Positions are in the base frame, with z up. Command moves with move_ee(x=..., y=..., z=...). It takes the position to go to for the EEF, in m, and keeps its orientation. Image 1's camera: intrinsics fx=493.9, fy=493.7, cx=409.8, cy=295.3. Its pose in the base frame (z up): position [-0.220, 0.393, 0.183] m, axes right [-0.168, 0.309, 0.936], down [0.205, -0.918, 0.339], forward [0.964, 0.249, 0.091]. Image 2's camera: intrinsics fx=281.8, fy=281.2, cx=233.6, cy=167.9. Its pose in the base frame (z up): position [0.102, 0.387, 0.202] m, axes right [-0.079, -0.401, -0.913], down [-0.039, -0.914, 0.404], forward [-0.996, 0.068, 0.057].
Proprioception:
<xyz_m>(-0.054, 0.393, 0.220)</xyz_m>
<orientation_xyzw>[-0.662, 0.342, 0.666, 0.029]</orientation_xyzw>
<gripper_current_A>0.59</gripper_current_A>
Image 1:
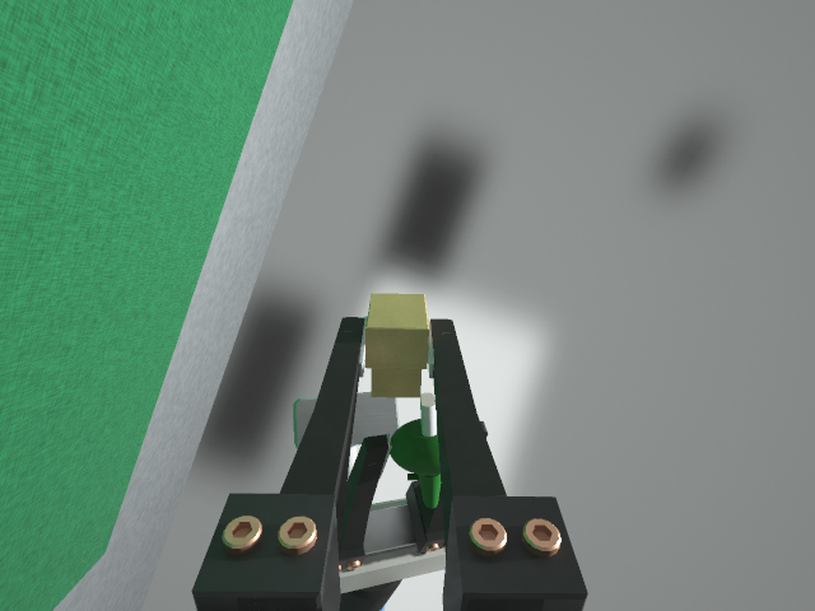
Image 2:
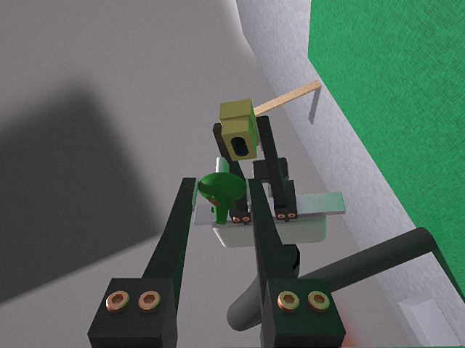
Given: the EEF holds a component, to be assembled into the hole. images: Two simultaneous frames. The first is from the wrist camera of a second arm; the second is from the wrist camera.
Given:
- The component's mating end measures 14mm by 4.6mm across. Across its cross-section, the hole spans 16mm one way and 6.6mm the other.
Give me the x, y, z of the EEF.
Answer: (-0.054, 0.393, 0.220)
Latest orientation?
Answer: [-0.662, 0.342, 0.666, 0.029]
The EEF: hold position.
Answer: move_ee(x=-0.054, y=0.393, z=0.220)
